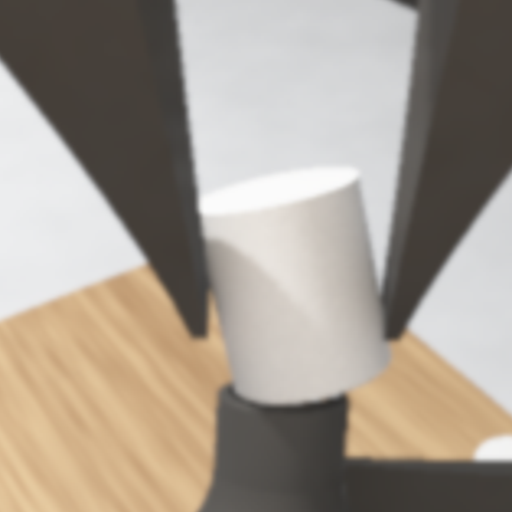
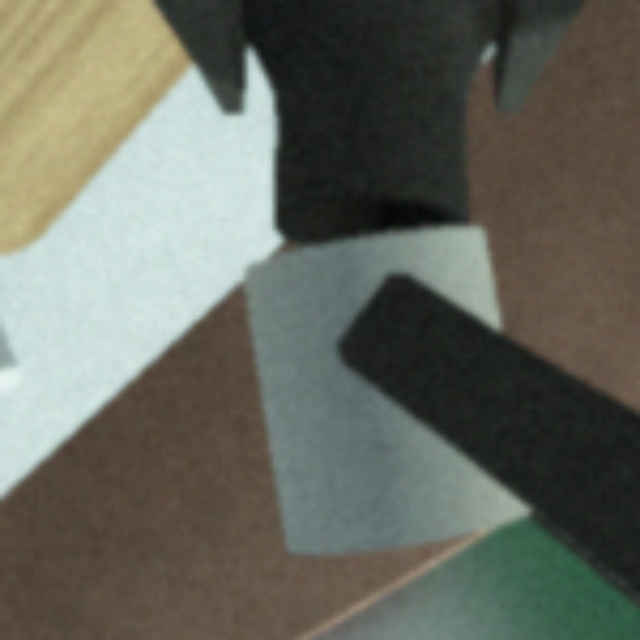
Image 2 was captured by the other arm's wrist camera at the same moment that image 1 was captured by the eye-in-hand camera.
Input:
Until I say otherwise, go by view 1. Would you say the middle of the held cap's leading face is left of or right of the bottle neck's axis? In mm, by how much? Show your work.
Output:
Leading end at [312, 370], bottle neck at [283, 393]
Gap along the axis ≈ 4.1 mm
Pushed straight on, it lands at [311, 394]
Its miss has a component of 27.2 px right
Scale that way ≈ 5.93 px/mm
Offset = 27.2 / 5.93 = 4.6 mm
So: 4.6 mm right

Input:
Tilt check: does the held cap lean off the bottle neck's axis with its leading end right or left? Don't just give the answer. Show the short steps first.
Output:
Leading end at [312, 370]
30 mm back along its center line: [276, 196]
If it were straight, that would be at [325, 190]
The difference has a component of 48.6 px left
At about 6.25 px/mm, that's 48.6 / 6.25 = 7.8 mm
Its tail end leans asin(7.8 / 30) = 15° that way, so its leading end points right
So: right
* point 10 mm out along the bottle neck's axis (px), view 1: [287, 334]
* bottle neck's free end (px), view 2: [370, 228]
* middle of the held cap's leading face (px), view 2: [363, 249]
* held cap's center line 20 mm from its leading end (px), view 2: [392, 429]
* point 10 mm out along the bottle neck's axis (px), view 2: [371, 312]
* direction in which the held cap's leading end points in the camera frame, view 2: [-0.16, -0.98, 0.15]
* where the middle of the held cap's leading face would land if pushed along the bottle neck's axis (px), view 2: [362, 214]

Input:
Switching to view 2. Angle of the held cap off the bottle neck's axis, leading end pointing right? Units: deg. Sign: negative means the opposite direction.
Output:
-9

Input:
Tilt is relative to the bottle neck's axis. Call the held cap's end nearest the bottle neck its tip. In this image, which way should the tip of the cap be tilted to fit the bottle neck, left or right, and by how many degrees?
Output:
Right, 9 degrees

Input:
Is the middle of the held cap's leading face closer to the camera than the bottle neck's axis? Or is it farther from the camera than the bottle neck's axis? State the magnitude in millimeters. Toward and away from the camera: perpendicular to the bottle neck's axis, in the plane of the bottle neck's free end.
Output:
4.5 mm closer

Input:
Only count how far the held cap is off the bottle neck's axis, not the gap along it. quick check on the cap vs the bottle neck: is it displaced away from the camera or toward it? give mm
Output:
toward the camera, 4.5 mm
